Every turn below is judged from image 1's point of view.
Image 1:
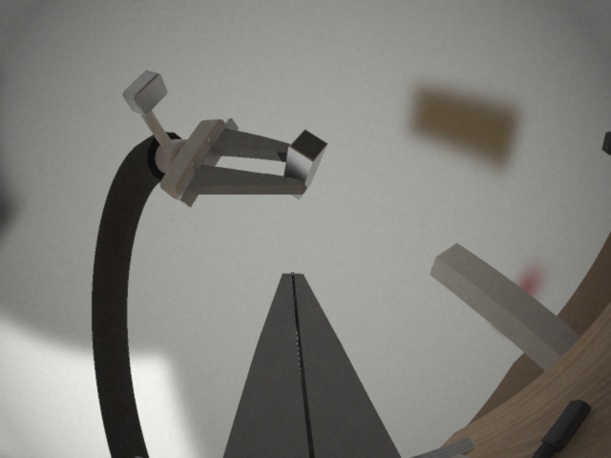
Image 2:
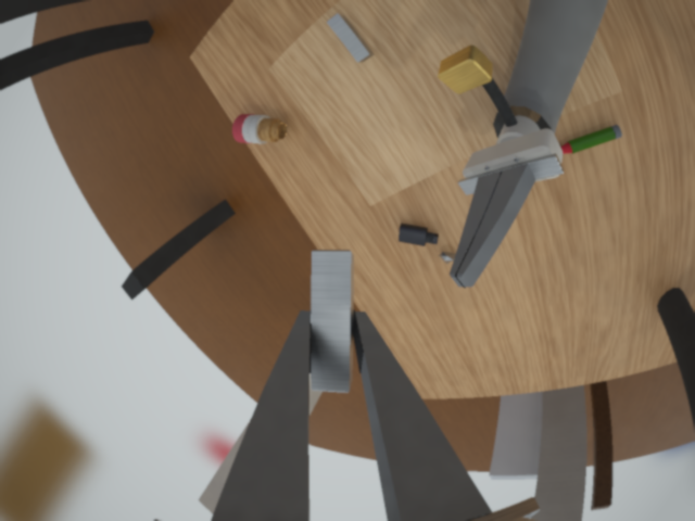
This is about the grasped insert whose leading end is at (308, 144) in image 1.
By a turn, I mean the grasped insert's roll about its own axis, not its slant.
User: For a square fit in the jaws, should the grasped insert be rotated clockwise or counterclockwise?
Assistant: Counterclockwise
